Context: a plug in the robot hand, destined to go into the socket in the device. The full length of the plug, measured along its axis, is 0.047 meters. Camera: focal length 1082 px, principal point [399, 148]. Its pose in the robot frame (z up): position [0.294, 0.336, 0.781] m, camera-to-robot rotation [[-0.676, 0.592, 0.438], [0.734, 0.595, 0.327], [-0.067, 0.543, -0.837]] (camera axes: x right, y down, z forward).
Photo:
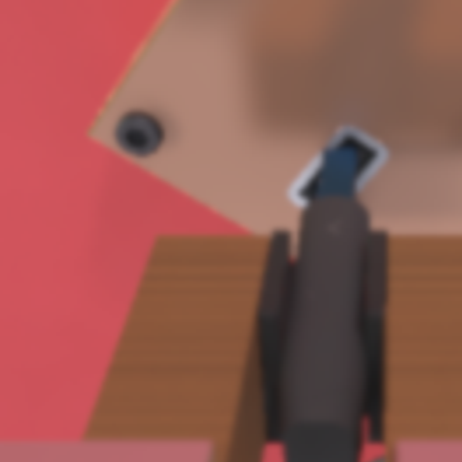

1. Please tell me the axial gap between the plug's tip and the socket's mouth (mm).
0.3 mm
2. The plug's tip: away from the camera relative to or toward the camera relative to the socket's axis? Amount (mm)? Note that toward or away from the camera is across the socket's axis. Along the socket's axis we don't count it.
Away, 1.4 mm
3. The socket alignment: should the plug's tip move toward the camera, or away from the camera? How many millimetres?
Toward, 1.4 mm
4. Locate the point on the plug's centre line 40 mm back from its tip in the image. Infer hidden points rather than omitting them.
[323, 406]
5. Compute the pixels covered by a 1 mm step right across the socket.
7.5
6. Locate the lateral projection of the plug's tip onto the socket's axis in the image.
[337, 175]
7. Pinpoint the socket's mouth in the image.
[337, 174]
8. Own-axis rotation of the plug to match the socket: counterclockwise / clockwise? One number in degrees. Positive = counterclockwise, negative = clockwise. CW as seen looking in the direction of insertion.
-36
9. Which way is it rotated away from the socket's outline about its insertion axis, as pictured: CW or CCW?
CCW
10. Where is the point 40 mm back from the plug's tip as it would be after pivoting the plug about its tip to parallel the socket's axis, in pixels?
[297, 405]
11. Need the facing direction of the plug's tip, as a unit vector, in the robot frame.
[0.04, -0.05, -1.00]
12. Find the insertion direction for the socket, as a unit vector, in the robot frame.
[0.00, 0.00, -1.00]
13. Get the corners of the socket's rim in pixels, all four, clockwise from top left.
[348, 132], [381, 153], [327, 214], [295, 194]
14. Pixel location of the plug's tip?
[340, 184]
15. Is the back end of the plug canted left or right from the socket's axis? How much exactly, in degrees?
Right, 4 degrees
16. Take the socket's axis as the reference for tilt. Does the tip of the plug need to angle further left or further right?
Further right
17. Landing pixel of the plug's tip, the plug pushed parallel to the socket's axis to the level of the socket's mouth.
[341, 183]
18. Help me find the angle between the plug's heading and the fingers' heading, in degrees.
5 degrees
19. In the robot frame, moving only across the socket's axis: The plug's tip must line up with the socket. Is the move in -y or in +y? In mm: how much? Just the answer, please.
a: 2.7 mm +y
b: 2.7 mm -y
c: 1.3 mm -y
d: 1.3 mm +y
c
